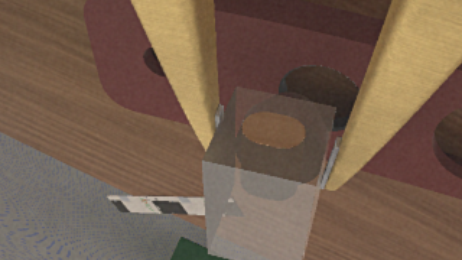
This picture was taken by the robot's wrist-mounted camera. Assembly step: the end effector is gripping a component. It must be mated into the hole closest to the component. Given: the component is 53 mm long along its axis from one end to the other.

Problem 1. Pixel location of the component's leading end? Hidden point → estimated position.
[292, 112]
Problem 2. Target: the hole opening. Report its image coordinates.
[321, 99]
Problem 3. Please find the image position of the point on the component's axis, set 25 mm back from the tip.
[276, 159]
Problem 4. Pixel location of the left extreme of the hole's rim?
[281, 84]
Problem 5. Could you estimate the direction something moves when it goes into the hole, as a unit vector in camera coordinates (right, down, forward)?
[0.30, -0.80, 0.53]
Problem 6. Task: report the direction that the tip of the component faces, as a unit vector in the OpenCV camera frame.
[0.24, -0.77, 0.60]
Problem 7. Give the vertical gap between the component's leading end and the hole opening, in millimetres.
12
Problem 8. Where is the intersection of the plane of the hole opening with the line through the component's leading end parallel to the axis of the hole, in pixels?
[301, 90]
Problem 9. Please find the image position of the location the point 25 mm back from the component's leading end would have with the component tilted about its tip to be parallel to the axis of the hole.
[272, 162]
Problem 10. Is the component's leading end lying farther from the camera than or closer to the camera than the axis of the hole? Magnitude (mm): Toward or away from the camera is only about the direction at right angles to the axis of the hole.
1 mm closer
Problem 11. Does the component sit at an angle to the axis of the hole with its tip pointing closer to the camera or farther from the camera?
Farther
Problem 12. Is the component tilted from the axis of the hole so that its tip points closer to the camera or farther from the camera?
Farther
